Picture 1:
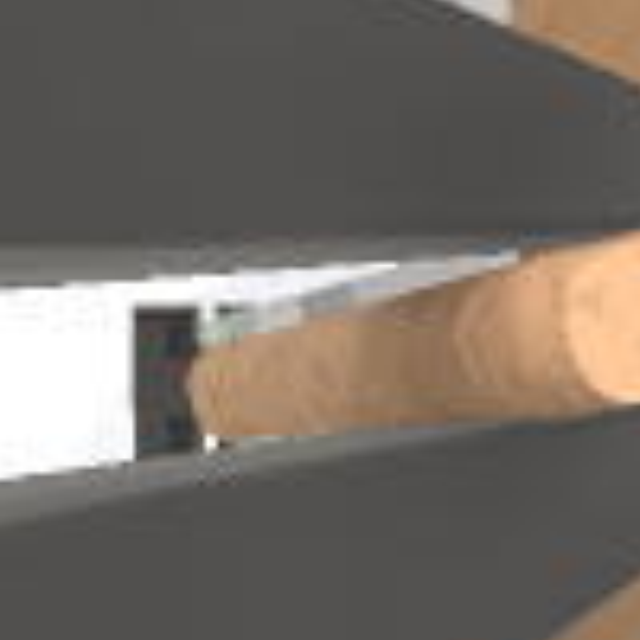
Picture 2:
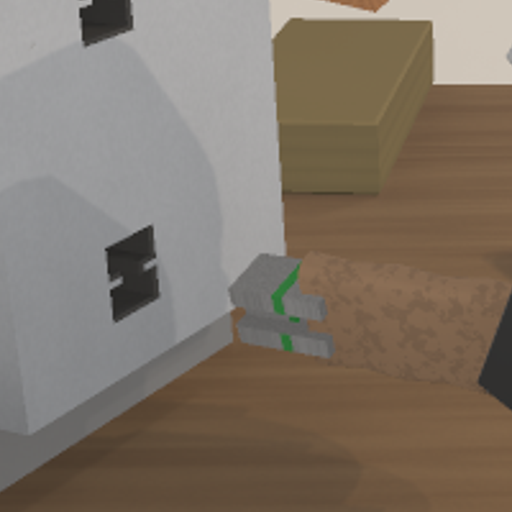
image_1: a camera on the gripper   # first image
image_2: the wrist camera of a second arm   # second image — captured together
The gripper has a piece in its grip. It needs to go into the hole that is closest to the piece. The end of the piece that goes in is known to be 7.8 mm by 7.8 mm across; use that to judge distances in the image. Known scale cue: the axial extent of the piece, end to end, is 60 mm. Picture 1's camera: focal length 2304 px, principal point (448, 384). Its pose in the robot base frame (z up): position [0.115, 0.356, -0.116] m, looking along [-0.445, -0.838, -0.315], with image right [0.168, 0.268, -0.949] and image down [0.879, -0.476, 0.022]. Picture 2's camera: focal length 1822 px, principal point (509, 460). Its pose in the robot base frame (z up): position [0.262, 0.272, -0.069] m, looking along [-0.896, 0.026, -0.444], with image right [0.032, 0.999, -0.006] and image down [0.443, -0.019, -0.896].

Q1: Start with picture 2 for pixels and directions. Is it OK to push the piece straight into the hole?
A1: No. Roll the piece 14.3° clockwise, as seen from its tail end. Then slide it straight in.

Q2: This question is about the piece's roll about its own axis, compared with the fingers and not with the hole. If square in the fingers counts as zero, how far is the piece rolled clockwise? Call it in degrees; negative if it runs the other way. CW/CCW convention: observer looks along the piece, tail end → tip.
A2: -9.5

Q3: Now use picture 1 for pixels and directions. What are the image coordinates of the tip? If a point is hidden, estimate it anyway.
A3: (284, 372)

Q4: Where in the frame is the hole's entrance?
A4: (210, 382)

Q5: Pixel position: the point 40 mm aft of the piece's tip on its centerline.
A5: (538, 326)

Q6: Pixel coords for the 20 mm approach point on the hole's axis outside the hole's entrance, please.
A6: (290, 371)

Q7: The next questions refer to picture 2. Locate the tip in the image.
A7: (249, 297)

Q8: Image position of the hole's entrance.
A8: (133, 273)

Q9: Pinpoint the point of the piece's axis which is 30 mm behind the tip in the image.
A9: (475, 335)

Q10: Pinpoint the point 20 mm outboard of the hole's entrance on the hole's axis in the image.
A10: (272, 297)

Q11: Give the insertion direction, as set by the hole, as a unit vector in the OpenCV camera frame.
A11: [-0.91, -0.18, 0.38]

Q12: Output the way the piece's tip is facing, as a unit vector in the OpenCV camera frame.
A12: [-0.91, -0.18, 0.37]

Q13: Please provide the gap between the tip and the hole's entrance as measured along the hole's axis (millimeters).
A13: 16.8 mm

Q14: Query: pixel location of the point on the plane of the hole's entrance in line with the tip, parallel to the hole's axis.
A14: (133, 277)

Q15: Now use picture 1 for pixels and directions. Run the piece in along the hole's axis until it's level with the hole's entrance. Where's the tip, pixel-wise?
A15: (218, 382)
